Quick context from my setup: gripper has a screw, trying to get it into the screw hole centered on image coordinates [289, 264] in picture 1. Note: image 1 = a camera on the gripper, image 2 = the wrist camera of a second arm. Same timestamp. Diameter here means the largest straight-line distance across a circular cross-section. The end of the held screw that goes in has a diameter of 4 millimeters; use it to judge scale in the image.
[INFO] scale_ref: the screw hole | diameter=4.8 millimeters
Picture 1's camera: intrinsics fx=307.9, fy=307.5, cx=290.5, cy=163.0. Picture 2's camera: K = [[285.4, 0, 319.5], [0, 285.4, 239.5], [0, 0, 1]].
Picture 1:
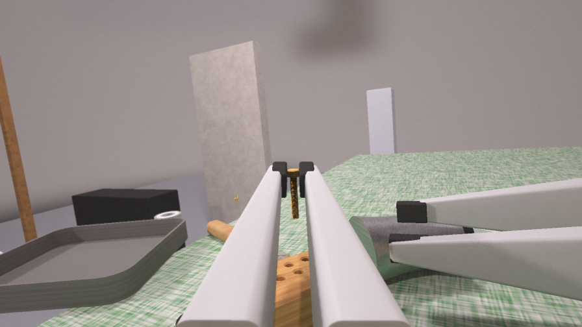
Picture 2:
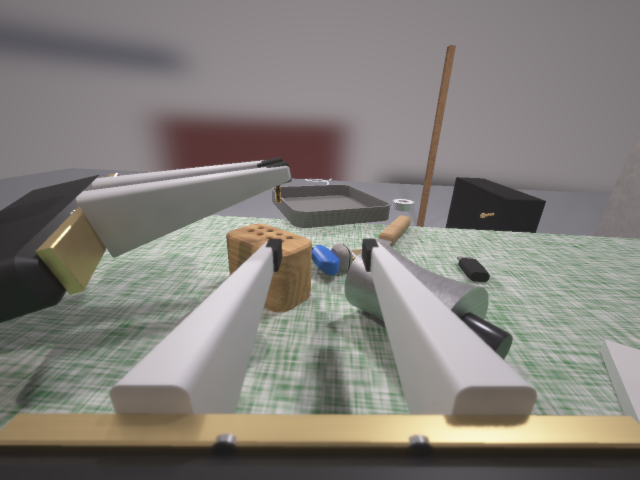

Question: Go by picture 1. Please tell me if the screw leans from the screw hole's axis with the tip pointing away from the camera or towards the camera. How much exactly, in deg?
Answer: 2 deg away
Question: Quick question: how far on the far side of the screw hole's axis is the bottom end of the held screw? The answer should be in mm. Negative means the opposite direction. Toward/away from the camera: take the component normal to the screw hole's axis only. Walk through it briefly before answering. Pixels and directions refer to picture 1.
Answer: Picture 1: tip at (295, 218), screw hole at (289, 264)
Picture 2: tip at (278, 202), screw hole at (279, 233)
Let g be the gap along the axis, d the offset away from picture 1's camera, and s the offset to the right in picture 1
s ≈ 5.4 mm
In picture 1 it looks 22.3 mm out along the axis: 0.9 g + 0.43 d - 0.01 s = 22.3
In picture 2 it looks -0.3 mm across the axis (right is positive): 0.96 d + 0.28 s = -0.3
Solving: g = 25.7 mm, d = -1.9 mm
So: -1.9
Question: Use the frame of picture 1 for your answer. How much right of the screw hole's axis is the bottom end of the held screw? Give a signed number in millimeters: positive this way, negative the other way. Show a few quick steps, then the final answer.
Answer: Tip at (295, 218), screw hole at (289, 264)
Gap along the axis ≈ 25.6 mm
Pushed straight in, it lands at (299, 264)
Its miss has a component of 10.3 px right
Scale that way ≈ 1.89 px/mm
Offset = 10.3 / 1.89 = 5.4 mm
So: 5.4
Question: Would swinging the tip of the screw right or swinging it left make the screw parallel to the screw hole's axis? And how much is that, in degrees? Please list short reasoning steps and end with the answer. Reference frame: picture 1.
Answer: Tip at (295, 218)
20 mm back along its center line: (293, 180)
If it were straight, that would be at (291, 180)
The difference has a component of 1.6 px right
At about 1.97 px/mm, that's 1.6 / 1.97 = 0.8 mm
Its back end leans asin(0.8 / 20) = 2° that way, so its tip points left
So: 2 deg right
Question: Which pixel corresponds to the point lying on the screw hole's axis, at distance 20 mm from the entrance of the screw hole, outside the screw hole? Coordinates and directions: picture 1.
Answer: (285, 228)
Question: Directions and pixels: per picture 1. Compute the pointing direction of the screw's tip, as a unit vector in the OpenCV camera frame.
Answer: [0.05, 0.99, 0.16]
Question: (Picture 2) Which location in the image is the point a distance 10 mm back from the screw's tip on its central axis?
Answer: (277, 188)
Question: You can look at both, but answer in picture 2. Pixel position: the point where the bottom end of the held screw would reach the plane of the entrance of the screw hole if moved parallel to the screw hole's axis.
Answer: (279, 236)
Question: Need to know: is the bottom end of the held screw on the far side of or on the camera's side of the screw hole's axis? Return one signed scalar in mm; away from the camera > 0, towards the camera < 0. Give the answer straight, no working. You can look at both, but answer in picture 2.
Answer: -5.7
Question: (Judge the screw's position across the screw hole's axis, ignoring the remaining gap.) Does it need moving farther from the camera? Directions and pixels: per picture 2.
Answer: Yes.
